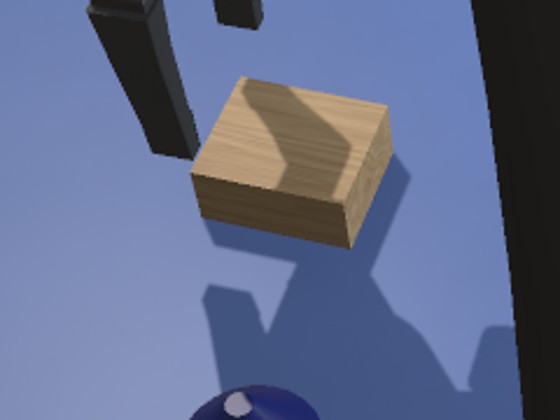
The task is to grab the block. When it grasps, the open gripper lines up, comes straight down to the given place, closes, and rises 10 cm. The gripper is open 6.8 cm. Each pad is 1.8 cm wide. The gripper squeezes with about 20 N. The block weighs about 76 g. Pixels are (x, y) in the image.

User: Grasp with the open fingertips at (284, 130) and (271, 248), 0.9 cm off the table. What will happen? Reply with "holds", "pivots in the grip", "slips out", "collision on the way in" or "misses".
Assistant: collision on the way in
